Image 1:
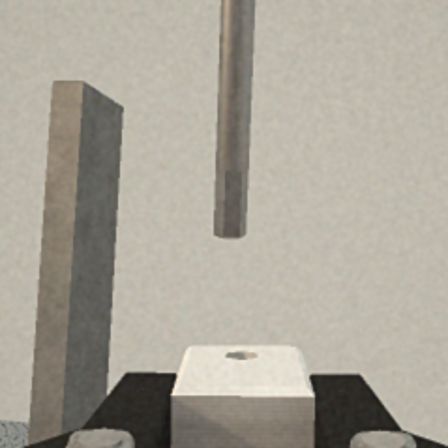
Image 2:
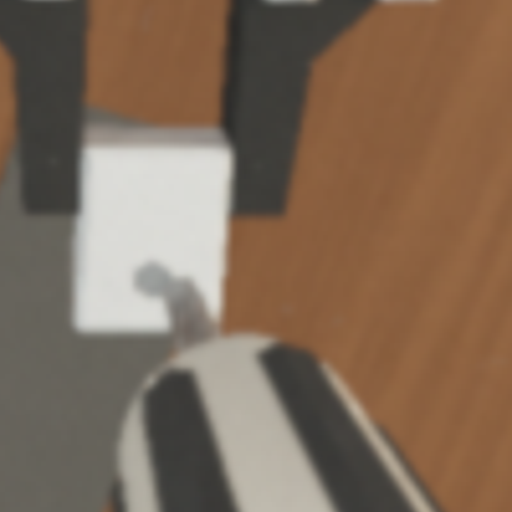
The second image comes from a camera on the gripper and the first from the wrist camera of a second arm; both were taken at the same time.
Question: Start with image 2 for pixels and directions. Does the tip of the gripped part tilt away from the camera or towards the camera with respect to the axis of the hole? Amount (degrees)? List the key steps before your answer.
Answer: Tip at (180, 292)
50 mm back along its center line: (212, 379)
If it were straight, that would be at (223, 433)
The difference has a component of 53.8 px towards the camera
At about 9.8 px/mm, that's 53.8 / 9.8 = 5.5 mm
Its back end leans asin(5.5 / 50) = 6° that way, so its tip points away from the camera
Answer: 6° away
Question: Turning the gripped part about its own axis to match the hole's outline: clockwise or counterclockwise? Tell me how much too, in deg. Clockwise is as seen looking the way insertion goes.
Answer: Can't tell exactly from this view: probably between 16° counterclockwise and 50° counterclockwise. A closer look or another angle would help.
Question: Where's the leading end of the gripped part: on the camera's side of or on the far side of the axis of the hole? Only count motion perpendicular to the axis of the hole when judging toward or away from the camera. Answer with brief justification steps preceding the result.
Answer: Image 2: tip at (180, 292), hole at (151, 280)
Image 1: tip at (229, 236), hole at (242, 355)
Let g be the gap along the axis, d the offset away from image 2's camera, and s the offset to the right in image 2
s ≈ 3.1 mm
In image 2 it looks 2.4 mm out along the axis: 0.27 g + 0.96 d - 0.02 s = 2.4
In image 1 it looks 17.4 mm out along the axis: 0.97 g + 0.24 d - 0.08 s = 17.4
Solving: g = 18.9 mm, d = -2.7 mm
Answer: camera's side
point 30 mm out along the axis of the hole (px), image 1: (244, 161)
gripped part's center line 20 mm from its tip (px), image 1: (234, 100)
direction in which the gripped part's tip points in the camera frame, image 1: [-0.04, 0.98, 0.17]
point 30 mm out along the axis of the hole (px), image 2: (169, 347)
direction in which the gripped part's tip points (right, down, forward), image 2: [0.08, -0.31, 0.95]
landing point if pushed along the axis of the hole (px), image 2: (169, 254)
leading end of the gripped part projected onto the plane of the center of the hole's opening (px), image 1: (228, 361)
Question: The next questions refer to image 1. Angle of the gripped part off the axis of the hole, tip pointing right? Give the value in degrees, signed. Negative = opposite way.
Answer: -1
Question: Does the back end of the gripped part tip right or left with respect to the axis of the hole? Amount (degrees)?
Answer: 1° right
